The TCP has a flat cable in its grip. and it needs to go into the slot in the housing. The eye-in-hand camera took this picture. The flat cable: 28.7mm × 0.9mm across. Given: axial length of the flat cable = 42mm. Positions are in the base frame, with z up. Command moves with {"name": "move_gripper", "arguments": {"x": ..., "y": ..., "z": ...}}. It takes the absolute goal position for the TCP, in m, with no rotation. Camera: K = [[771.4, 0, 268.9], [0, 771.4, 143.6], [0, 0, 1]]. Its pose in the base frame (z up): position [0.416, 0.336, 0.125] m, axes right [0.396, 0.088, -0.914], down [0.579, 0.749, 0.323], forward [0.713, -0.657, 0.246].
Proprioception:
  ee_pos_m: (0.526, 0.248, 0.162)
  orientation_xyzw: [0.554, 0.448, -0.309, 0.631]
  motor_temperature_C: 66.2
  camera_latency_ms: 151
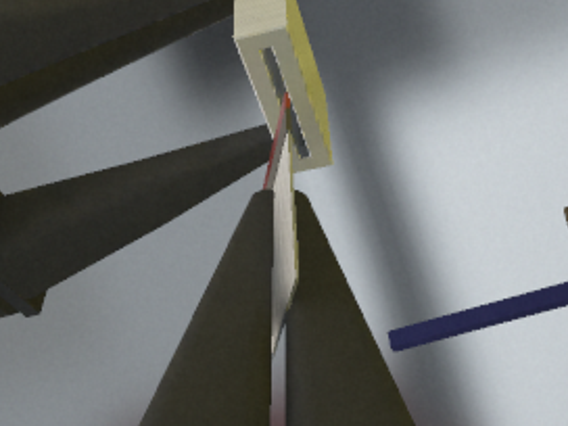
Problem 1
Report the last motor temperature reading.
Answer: 66.2 C
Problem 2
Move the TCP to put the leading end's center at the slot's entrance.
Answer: {"name": "move_gripper", "arguments": {"x": 0.523, "y": 0.242, "z": 0.157}}
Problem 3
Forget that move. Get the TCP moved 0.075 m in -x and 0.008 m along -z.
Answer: {"name": "move_gripper", "arguments": {"x": 0.451, "y": 0.248, "z": 0.154}}
